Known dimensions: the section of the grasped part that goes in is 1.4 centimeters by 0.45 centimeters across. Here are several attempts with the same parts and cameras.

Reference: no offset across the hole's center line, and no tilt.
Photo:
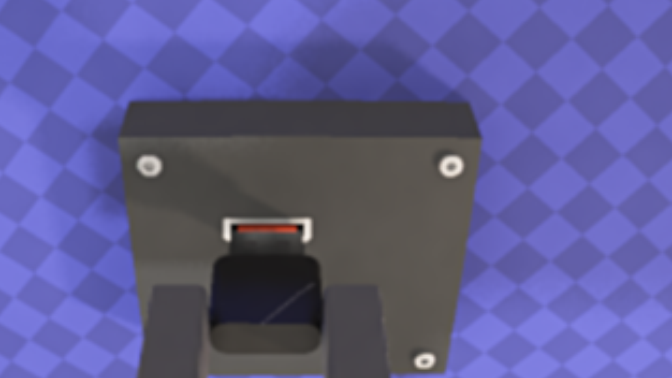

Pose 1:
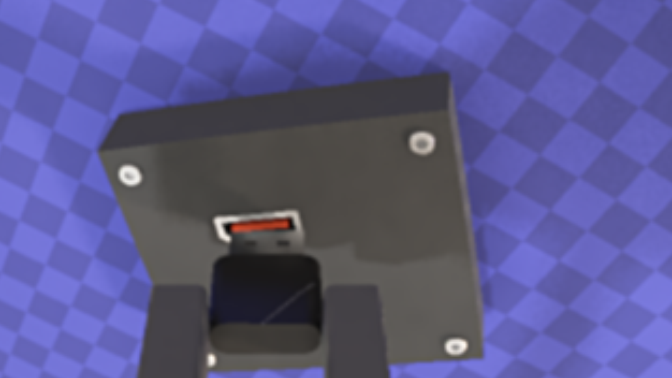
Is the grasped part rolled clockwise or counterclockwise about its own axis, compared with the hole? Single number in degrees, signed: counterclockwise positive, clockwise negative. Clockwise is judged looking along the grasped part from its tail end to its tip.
-14
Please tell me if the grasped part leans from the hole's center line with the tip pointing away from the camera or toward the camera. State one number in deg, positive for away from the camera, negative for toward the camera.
4
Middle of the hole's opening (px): (259, 229)

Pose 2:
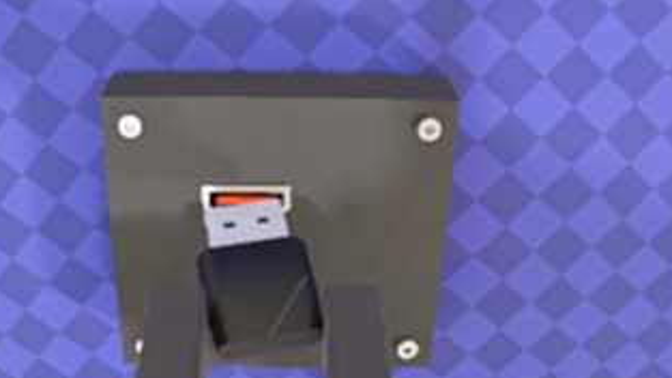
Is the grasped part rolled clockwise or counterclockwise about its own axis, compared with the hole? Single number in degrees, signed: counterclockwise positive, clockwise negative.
1
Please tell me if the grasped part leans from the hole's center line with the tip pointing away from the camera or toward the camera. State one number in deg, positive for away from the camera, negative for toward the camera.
-28
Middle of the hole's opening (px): (246, 203)

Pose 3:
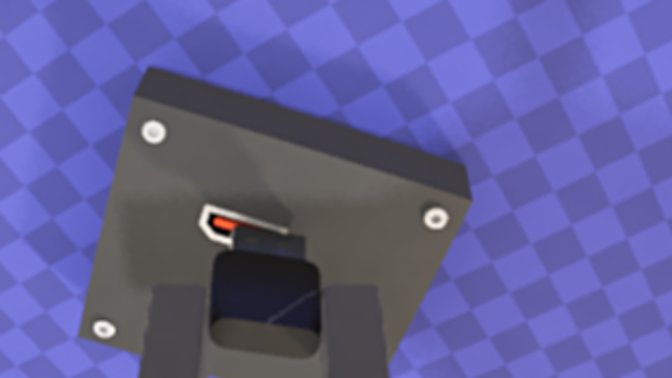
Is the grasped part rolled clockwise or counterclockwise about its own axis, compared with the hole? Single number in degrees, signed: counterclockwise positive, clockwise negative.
6
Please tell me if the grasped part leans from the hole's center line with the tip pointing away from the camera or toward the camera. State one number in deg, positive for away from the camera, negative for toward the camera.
-2
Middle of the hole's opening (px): (241, 231)

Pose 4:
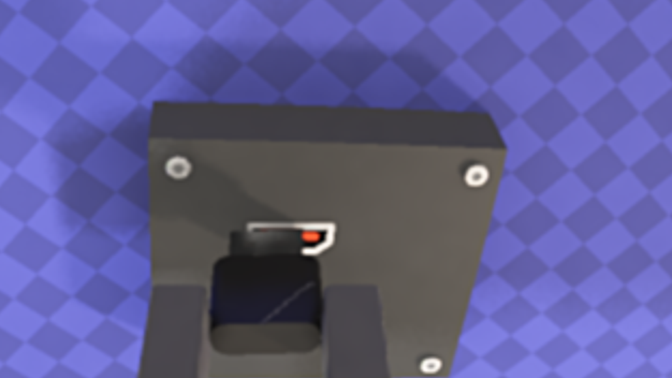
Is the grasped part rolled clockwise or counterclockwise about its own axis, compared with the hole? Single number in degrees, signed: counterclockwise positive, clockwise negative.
6
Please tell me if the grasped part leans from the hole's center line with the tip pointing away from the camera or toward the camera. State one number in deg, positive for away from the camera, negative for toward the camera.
1
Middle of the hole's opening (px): (289, 238)

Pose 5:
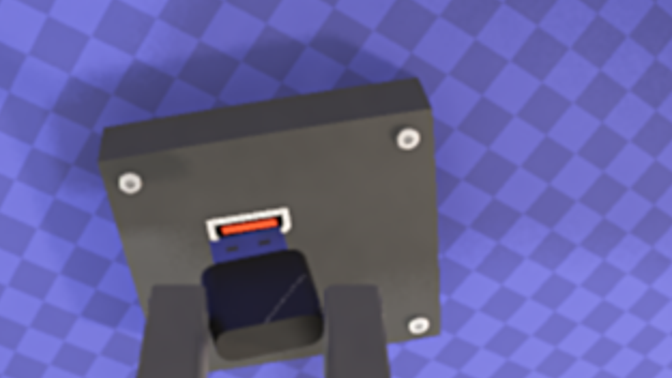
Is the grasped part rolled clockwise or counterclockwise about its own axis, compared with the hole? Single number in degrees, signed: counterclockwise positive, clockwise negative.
-1
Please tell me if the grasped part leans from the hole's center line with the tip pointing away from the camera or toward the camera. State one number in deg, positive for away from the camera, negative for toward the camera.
0
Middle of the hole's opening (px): (249, 228)

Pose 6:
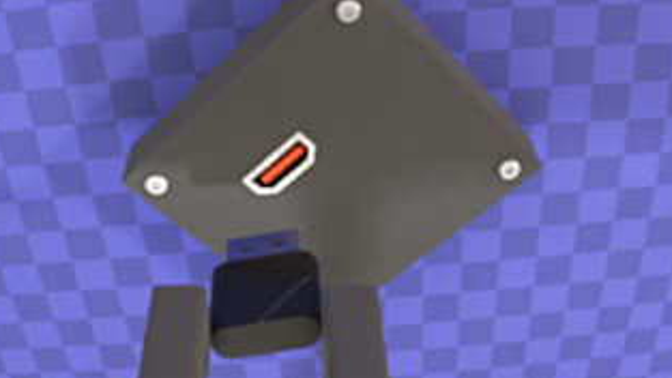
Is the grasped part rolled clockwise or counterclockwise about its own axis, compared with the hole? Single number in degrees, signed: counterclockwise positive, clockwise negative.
-34
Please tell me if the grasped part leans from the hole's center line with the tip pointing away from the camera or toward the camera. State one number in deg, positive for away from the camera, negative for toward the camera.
2
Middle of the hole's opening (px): (282, 167)

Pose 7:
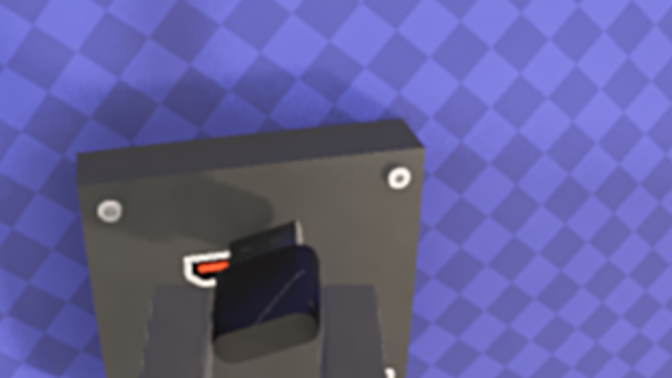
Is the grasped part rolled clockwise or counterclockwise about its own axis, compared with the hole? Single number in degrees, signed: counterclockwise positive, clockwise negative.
23
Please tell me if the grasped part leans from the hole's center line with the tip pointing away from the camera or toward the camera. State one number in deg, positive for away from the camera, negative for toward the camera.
-2
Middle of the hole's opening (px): (227, 267)
